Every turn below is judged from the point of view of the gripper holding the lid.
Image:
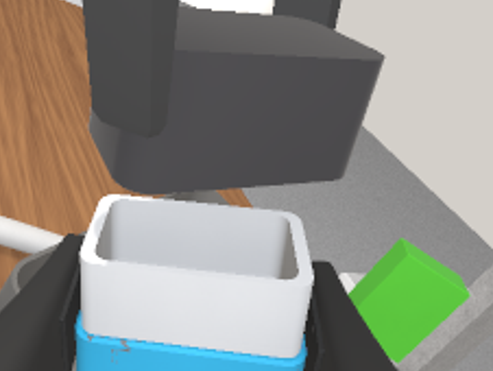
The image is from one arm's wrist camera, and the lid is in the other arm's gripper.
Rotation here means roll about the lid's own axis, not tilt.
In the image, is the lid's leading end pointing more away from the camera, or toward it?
Away
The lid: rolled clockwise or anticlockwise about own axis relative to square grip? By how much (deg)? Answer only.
Clockwise, 26.4°
